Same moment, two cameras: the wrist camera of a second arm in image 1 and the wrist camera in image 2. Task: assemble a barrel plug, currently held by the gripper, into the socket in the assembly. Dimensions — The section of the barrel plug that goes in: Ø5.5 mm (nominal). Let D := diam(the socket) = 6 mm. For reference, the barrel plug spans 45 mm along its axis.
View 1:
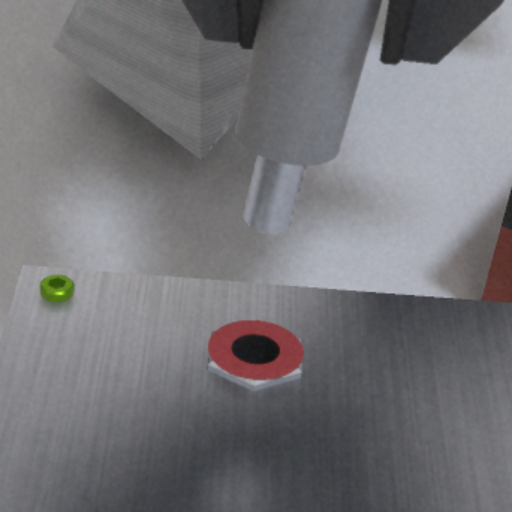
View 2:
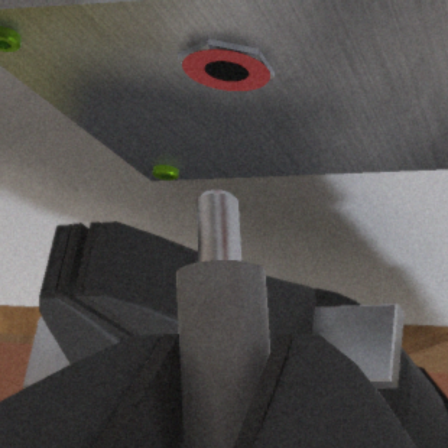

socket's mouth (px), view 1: (255, 349)
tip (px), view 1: (265, 225)
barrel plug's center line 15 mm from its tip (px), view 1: (295, 104)
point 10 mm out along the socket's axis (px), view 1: (263, 282)
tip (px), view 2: (216, 195)
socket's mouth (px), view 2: (226, 71)
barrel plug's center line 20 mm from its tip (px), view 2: (225, 339)
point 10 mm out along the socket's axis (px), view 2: (223, 139)
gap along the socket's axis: 17.9 mm
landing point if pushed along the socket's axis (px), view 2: (223, 71)
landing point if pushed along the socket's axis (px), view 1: (250, 349)
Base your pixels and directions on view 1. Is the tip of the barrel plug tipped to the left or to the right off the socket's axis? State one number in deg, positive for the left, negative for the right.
6
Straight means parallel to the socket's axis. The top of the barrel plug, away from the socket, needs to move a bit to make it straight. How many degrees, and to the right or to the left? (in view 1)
6° to the left
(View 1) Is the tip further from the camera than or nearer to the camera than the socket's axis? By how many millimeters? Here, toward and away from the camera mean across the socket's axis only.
nearer, 0.1 mm
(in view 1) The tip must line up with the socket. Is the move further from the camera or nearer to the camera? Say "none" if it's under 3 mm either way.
none
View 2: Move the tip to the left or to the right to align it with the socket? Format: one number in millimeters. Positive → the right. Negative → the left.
0.5
